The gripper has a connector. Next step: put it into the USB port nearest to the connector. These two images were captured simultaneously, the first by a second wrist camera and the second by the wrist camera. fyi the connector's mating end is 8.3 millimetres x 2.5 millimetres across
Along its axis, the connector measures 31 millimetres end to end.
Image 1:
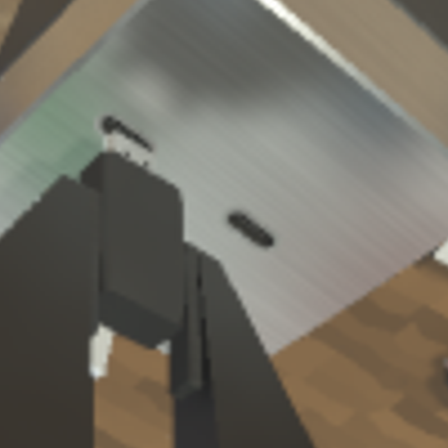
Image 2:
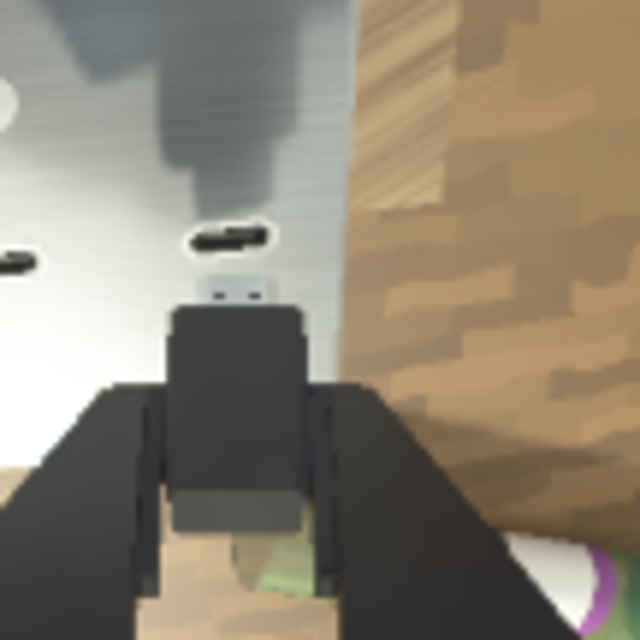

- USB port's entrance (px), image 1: (125, 137)
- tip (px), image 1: (130, 147)
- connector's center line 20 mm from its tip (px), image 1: (130, 252)
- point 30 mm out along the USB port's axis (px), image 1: (87, 280)
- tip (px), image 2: (237, 282)
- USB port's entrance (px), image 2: (230, 239)
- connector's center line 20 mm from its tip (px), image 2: (237, 422)
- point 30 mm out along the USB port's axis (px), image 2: (282, 438)
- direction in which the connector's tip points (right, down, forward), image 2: [0.00, -0.67, 0.74]
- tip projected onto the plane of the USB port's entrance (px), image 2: (230, 255)
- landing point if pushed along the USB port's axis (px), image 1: (135, 128)

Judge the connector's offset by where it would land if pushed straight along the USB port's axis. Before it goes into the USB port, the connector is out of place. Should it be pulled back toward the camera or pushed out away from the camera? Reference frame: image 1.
Pushed out

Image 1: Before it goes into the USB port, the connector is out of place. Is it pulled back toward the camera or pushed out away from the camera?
Pulled back

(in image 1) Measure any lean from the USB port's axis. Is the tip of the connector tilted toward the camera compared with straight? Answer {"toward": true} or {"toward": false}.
{"toward": true}

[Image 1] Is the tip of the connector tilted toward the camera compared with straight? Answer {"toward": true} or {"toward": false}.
{"toward": true}

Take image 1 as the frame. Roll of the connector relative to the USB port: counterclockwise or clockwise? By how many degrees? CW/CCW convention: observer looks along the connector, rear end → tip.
0°

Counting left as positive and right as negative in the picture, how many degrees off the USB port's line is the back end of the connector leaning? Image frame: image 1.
-10°

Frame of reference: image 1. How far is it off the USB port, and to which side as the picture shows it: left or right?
1.1 mm to the right

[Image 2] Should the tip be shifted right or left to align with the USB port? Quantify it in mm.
0.5 mm right

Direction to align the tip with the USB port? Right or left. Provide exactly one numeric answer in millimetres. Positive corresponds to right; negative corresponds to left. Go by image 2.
0.5
